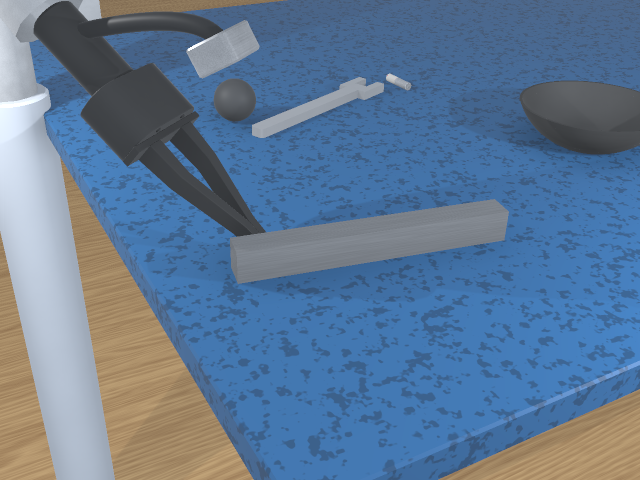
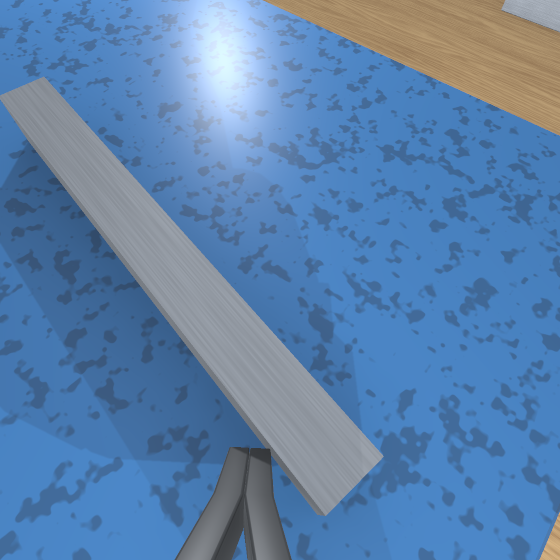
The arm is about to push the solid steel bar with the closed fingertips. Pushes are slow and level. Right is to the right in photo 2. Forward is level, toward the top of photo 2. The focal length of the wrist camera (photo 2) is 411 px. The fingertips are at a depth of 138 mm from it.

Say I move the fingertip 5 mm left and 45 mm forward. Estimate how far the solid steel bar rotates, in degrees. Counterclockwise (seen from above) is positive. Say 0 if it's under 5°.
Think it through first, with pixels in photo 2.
The push goes from (249, 465) to (240, 340).
In photo 2, it goes mostly up.
The center of mass is at (153, 251).
The push's line passes right of the center of mass.
Pushing up, right of the center of mass, turns it counterclockwise.
Answer: 11
